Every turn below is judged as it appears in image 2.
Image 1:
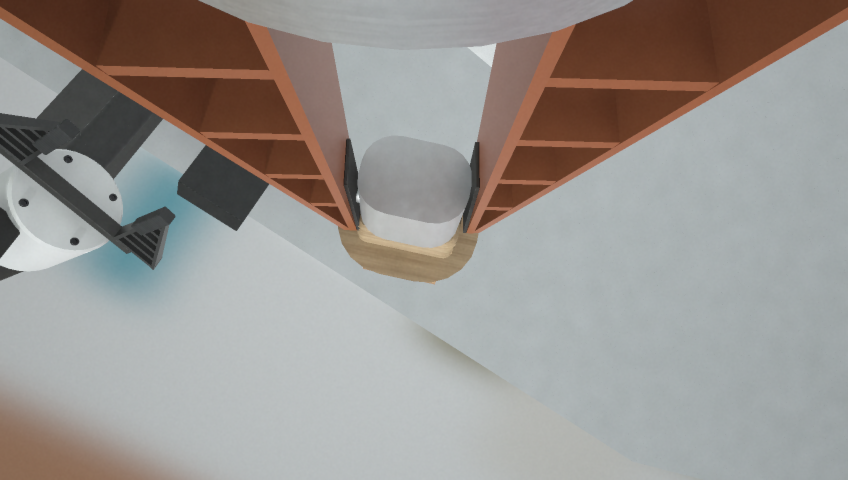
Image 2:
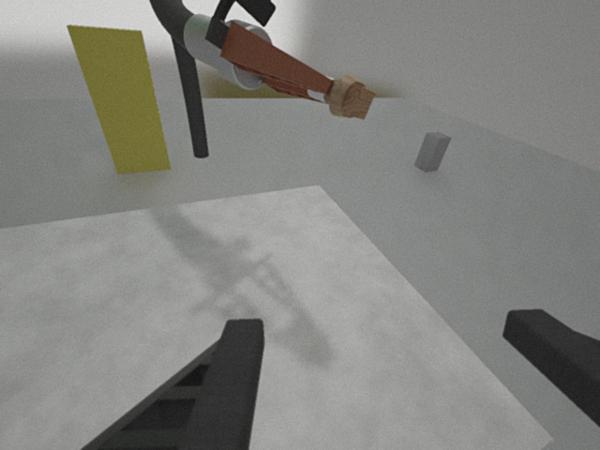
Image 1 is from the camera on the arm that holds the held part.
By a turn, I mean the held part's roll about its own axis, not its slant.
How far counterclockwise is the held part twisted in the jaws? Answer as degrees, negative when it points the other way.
+11
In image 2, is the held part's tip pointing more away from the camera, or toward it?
toward
